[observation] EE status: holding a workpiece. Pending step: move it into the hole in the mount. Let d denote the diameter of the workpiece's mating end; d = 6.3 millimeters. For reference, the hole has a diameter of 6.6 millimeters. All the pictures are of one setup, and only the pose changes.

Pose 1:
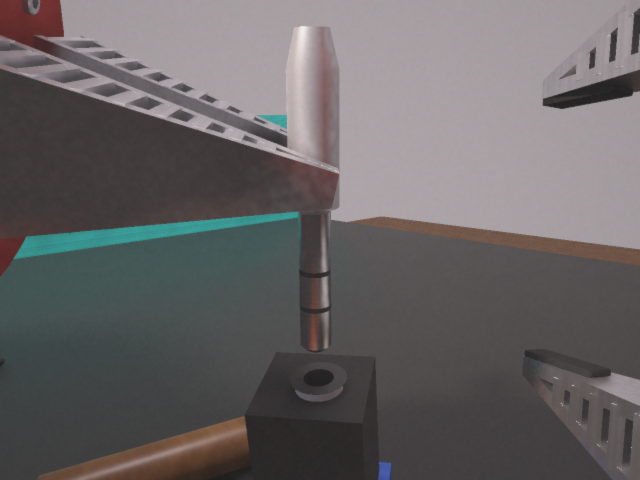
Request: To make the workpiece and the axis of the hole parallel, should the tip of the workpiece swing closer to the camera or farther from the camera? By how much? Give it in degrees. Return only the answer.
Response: Farther, 2°
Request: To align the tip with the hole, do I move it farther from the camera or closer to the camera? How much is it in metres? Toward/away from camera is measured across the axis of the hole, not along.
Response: Farther, 0.0018 m
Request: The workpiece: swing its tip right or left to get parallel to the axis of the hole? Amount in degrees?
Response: Right, 3°
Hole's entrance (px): (318, 377)
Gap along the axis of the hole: 0.0086 m

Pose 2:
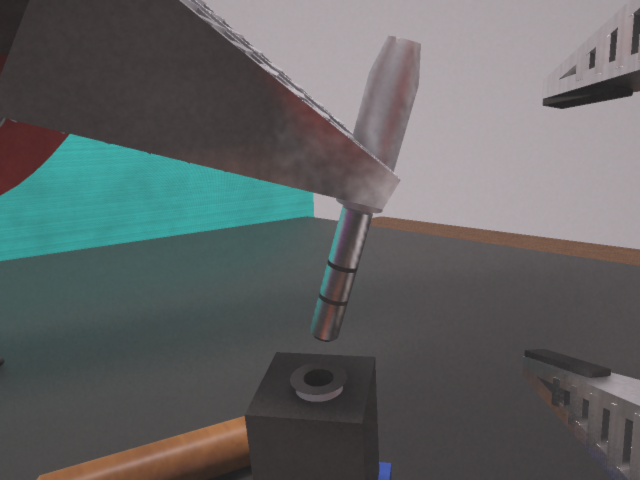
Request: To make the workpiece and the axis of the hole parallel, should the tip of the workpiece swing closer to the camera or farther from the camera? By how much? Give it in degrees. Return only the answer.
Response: Farther, 2°
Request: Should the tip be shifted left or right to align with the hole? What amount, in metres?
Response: Left, 0.0016 m
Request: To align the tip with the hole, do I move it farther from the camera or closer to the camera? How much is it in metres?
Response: Closer, 0.0031 m
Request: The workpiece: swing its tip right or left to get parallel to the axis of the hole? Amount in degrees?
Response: Right, 18°
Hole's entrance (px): (318, 377)
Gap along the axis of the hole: 0.0082 m

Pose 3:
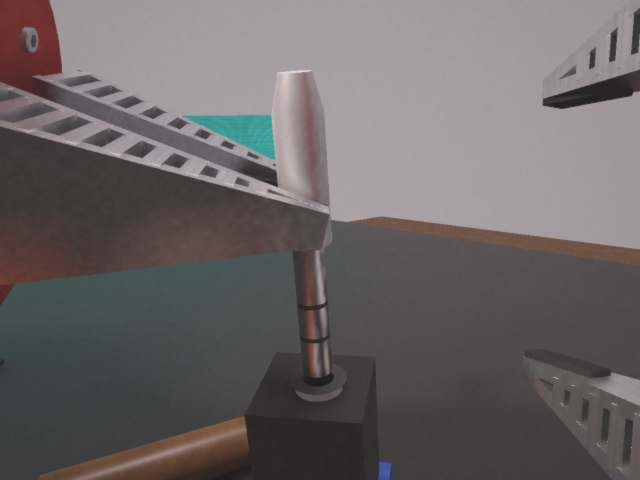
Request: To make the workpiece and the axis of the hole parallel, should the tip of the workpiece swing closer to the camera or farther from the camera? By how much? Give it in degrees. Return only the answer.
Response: 0°
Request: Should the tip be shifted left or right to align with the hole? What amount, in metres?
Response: Right, 0.0001 m
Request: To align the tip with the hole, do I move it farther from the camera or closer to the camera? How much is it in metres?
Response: 0.0000 m
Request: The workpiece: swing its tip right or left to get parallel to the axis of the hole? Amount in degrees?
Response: 0°
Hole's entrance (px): (318, 377)
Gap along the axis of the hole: 0.0012 m

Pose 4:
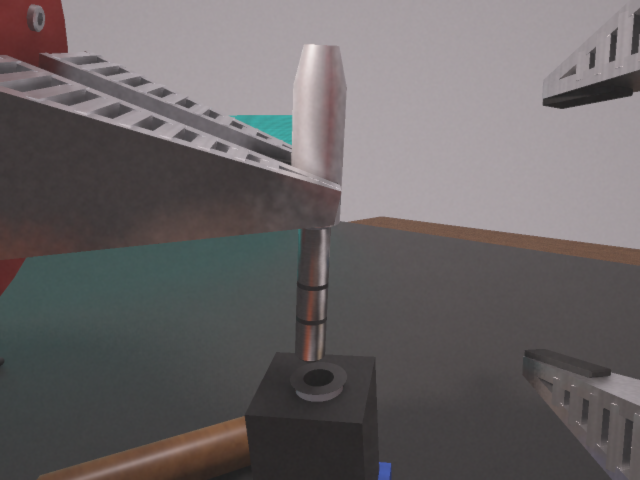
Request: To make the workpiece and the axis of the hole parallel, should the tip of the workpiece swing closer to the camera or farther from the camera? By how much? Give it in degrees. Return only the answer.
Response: Farther, 1°
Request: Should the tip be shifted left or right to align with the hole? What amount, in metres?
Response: Right, 0.0015 m
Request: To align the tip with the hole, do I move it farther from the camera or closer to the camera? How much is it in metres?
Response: Farther, 0.0008 m
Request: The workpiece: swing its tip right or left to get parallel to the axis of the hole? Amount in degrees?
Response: Right, 6°
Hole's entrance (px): (318, 377)
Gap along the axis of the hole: 0.0057 m

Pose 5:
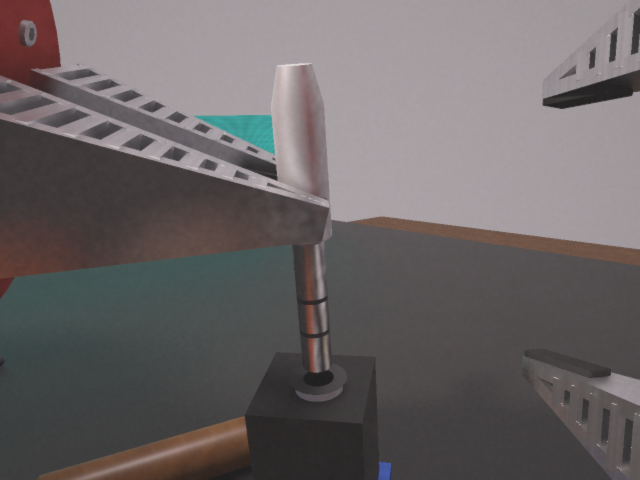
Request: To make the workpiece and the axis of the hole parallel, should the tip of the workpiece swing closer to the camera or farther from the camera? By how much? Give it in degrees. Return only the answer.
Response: 0°
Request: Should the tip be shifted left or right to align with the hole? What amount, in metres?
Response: 0.0000 m
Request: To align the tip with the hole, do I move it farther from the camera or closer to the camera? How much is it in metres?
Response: 0.0000 m
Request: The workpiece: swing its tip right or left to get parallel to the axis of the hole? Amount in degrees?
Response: 0°
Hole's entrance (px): (318, 377)
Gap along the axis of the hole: 0.0024 m

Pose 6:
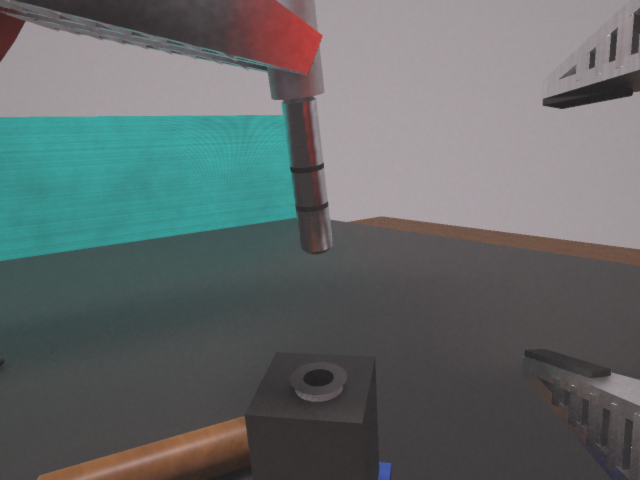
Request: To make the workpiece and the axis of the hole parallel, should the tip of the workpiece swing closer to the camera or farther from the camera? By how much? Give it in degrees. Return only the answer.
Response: Closer, 1°
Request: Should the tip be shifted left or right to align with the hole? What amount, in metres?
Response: Left, 0.0017 m
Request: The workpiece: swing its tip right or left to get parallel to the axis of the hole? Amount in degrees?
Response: Left, 3°
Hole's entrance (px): (318, 377)
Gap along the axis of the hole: 0.0293 m

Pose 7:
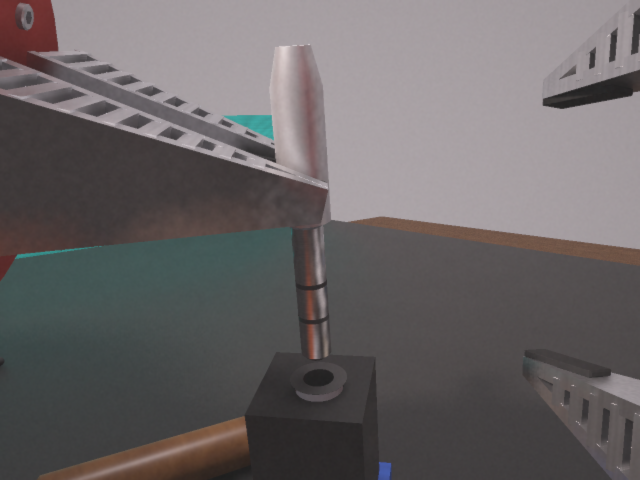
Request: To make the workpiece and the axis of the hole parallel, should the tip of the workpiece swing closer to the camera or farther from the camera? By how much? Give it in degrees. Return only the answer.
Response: 0°
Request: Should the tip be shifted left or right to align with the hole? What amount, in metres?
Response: 0.0000 m
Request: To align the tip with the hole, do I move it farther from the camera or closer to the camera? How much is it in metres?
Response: 0.0000 m
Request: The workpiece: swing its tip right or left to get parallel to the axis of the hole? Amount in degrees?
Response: 0°
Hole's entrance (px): (318, 377)
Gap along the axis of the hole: 0.0056 m
